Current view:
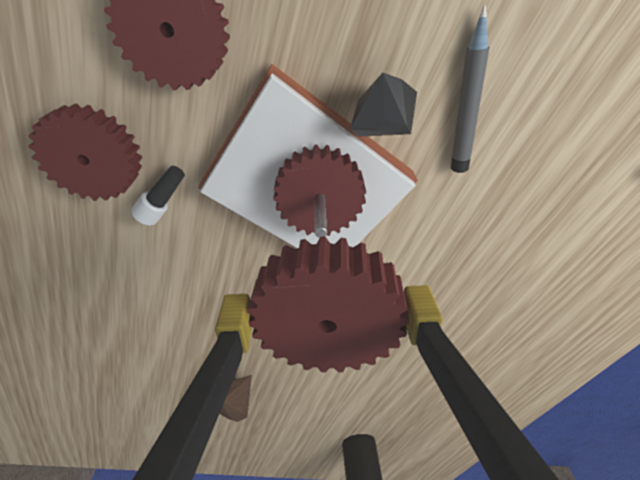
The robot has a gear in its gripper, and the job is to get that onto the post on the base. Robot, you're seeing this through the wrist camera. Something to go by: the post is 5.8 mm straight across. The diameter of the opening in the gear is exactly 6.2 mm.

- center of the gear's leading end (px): (328, 295)
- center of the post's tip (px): (320, 233)
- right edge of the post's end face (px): (326, 233)
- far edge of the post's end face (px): (320, 238)
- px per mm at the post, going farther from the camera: 1.8
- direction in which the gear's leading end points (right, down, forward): [0.05, -0.60, 0.80]
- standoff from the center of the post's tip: 47.6 mm
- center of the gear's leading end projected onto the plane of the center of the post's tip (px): (325, 222)
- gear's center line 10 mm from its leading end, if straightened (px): (329, 316)
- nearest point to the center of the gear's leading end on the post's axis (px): (322, 307)
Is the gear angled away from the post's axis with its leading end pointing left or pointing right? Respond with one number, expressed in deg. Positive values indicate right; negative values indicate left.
3.5
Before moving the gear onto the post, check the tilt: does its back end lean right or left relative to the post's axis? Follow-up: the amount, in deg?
3.5 degrees left
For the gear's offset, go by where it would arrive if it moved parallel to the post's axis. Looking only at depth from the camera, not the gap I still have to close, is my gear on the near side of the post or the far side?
It's on the near side.
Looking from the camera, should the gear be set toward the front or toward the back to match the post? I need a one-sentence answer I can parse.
It should be set toward the back.
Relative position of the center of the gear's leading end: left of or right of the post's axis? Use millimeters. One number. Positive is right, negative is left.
2.3
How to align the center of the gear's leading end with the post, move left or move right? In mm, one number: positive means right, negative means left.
-2.3
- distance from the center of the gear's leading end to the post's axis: 6.3 mm
